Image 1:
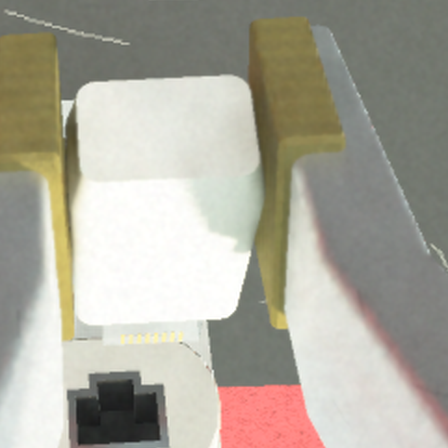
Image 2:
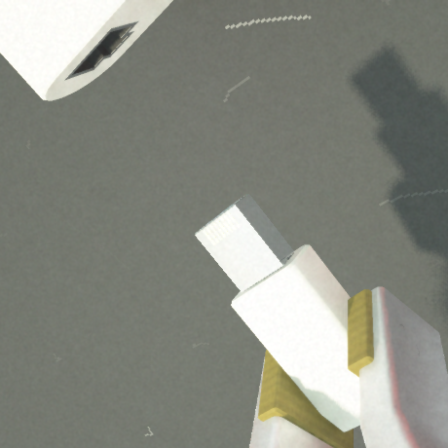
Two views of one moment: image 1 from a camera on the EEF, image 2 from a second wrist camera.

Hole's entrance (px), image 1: (117, 418)
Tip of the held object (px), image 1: (148, 317)
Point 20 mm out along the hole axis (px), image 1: (115, 373)
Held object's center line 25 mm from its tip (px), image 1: (156, 240)
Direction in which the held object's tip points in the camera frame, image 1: [0.03, 0.55, 0.84]
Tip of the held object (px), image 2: (221, 213)
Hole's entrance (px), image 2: (101, 50)
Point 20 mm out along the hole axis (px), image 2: (177, 139)
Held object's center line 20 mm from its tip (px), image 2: (284, 292)
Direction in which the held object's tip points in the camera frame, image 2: [-0.59, -0.78, -0.20]
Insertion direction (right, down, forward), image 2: [-0.62, -0.75, -0.22]
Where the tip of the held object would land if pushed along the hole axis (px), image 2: (92, 64)
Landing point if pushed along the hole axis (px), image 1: (147, 405)

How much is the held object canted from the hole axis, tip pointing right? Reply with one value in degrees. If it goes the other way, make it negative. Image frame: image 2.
2

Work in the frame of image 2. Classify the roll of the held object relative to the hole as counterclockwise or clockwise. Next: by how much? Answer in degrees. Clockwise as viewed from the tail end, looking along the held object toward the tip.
0 degrees

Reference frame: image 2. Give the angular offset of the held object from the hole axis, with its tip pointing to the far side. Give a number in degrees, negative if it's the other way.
1

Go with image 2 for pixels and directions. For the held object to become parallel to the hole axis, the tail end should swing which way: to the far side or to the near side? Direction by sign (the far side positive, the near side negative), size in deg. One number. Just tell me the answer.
1

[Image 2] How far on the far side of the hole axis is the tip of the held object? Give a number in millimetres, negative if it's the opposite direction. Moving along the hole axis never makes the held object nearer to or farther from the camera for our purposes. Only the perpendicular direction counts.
4

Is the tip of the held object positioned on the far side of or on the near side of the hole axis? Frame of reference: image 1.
Far side

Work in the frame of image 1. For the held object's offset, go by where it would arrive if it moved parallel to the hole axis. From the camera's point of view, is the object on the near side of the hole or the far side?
The far side.
